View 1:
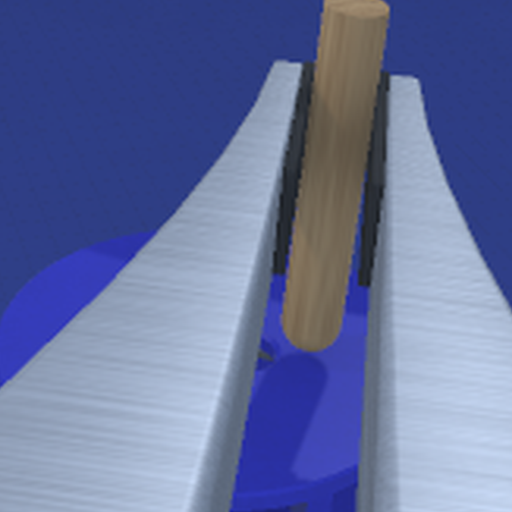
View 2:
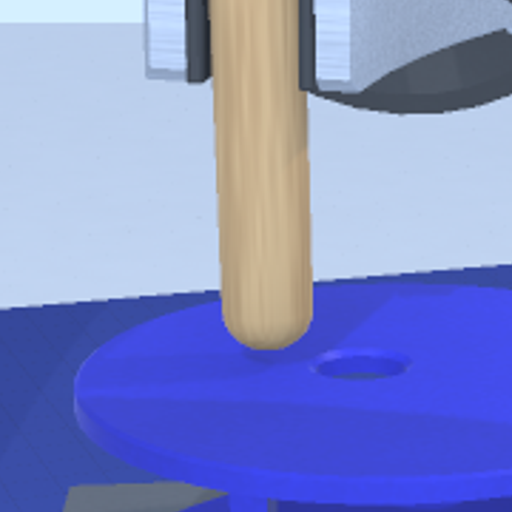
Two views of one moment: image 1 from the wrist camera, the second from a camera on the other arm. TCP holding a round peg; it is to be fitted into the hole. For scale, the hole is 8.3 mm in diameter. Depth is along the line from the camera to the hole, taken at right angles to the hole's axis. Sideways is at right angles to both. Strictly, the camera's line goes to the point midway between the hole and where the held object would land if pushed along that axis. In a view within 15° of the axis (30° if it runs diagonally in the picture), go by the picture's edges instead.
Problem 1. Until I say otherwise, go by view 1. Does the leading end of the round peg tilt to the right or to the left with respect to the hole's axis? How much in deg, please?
Left, 1°
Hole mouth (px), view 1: (245, 348)
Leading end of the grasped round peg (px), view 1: (308, 345)
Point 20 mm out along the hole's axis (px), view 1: (258, 218)
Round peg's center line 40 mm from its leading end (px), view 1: (347, 72)
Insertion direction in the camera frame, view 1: [-0.09, 0.94, 0.34]
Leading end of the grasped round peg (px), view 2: (269, 347)
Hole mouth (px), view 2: (361, 363)
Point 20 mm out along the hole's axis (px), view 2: (362, 167)
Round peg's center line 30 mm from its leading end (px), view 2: (258, 43)
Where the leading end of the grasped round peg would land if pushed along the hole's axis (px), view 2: (269, 362)
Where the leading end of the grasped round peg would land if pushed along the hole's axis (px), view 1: (306, 355)
